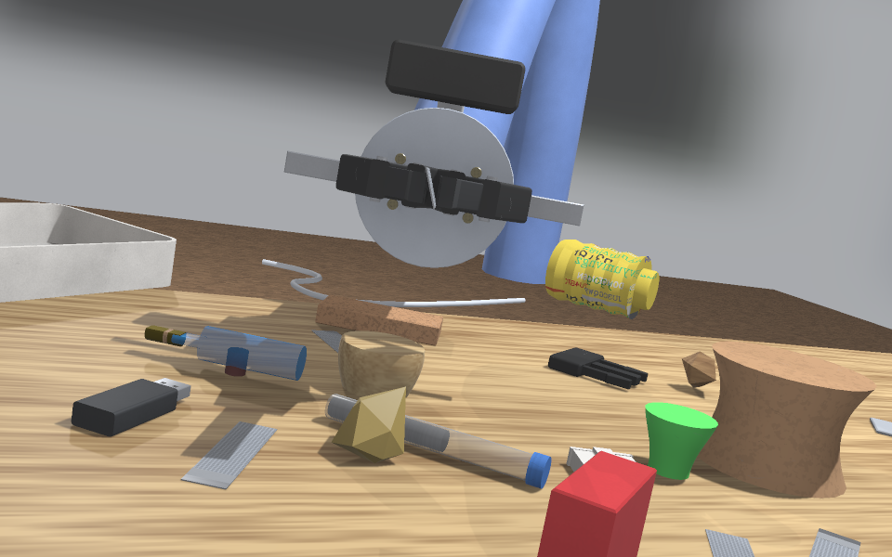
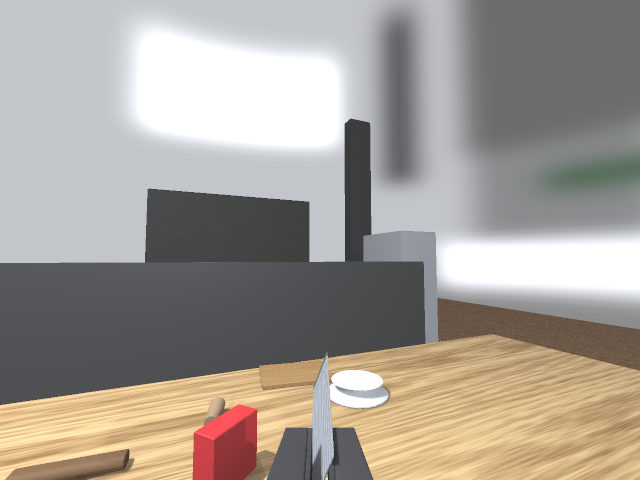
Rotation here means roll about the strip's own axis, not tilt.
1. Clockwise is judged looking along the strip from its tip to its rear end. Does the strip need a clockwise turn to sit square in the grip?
yes

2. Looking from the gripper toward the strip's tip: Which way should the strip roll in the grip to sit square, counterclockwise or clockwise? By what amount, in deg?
counterclockwise, 21 degrees

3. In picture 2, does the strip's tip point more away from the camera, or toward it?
away

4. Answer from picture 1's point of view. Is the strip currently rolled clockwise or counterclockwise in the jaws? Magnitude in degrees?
counterclockwise, 21 degrees

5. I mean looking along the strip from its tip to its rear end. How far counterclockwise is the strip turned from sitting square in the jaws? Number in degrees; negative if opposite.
21

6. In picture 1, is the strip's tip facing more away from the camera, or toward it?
toward
